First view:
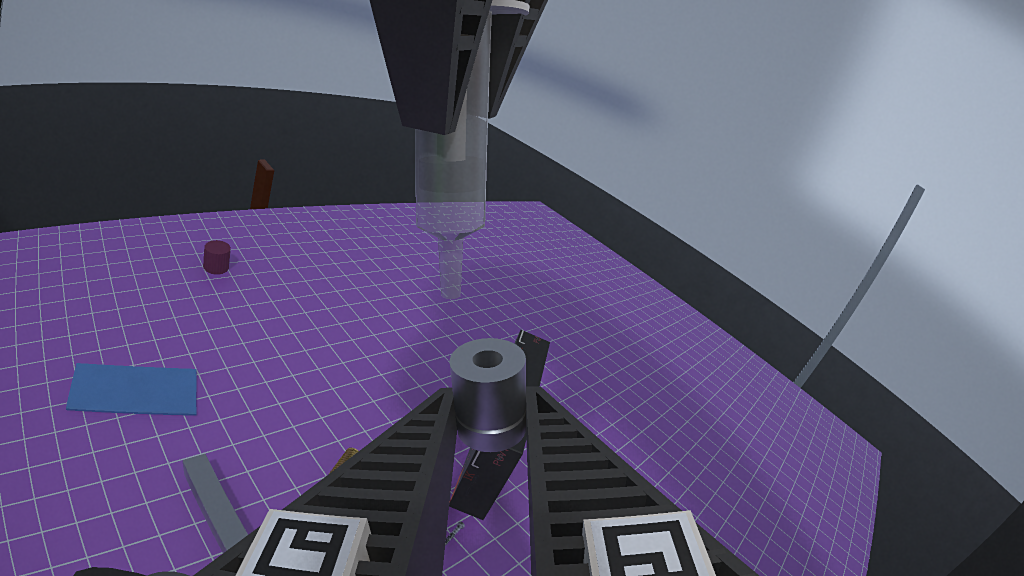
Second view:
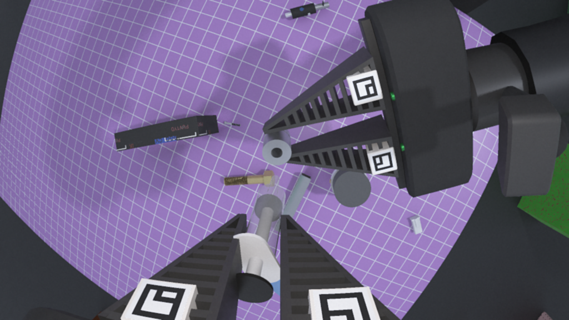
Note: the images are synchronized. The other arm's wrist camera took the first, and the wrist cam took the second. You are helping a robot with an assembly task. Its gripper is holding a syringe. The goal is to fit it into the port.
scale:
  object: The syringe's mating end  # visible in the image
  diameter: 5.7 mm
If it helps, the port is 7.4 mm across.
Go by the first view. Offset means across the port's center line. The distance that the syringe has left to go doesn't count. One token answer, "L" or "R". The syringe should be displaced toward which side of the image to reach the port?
R

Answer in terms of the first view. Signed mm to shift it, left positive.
-7.6 mm

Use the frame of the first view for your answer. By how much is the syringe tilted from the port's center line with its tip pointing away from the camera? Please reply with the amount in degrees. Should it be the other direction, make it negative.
-5

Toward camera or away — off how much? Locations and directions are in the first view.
4.4 mm away from the camera.

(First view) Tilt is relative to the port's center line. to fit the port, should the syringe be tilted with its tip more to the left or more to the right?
right
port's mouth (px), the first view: x=487, y=358
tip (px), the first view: x=450, y=295
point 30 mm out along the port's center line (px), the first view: x=481, y=243
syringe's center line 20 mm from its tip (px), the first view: x=450, y=211
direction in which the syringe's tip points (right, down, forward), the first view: [-0.04, 0.93, 0.37]
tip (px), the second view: x=275, y=178
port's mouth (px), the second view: x=276, y=152
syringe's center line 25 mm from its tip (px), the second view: x=269, y=203
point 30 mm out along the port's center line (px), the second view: x=275, y=179
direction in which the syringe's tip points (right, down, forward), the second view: [0.10, -0.48, 0.87]
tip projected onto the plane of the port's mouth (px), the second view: x=276, y=164
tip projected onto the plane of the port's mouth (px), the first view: x=455, y=351

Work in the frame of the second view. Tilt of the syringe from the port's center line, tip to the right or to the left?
right

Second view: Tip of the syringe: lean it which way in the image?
Left
